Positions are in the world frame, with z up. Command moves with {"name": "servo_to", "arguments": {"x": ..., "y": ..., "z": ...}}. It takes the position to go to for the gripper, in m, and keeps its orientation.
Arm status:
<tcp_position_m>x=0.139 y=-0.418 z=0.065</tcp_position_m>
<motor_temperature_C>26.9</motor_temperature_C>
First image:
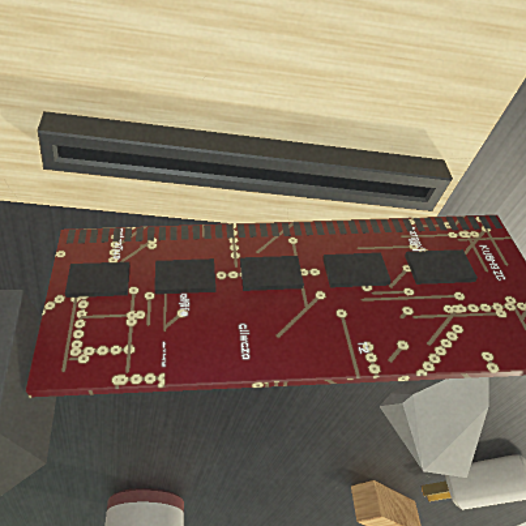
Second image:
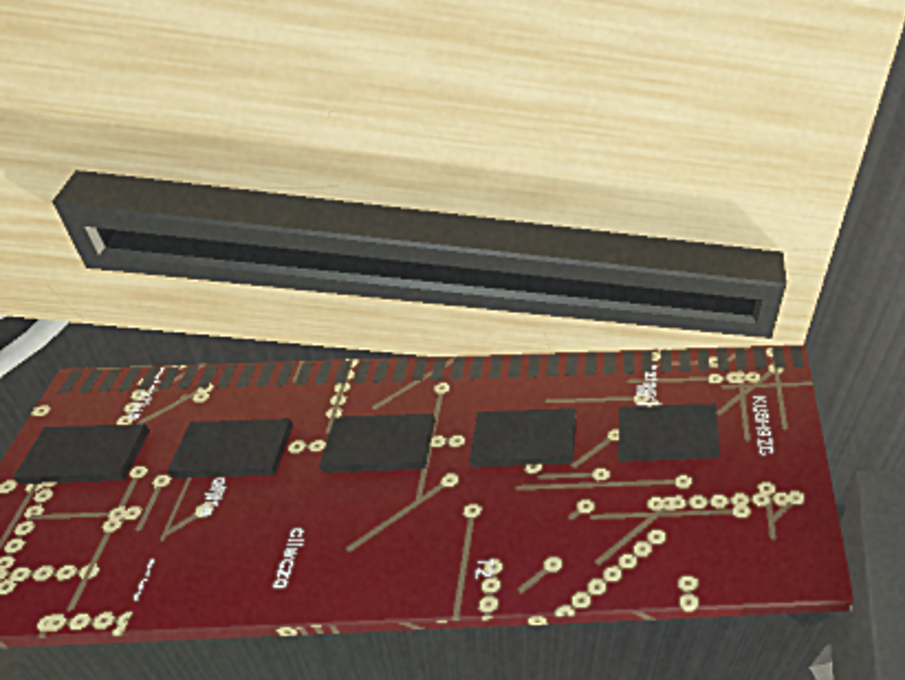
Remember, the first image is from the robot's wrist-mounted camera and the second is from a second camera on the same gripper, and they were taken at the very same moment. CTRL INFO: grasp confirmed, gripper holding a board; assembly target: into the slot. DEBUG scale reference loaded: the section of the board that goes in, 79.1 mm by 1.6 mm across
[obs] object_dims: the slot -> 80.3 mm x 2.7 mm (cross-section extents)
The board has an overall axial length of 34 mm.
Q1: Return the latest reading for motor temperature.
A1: 26.9 C
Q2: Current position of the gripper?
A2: x=0.139 y=-0.418 z=0.065
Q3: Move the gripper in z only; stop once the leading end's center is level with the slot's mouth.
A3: {"name": "servo_to", "arguments": {"x": 0.139, "y": -0.418, "z": 0.045}}
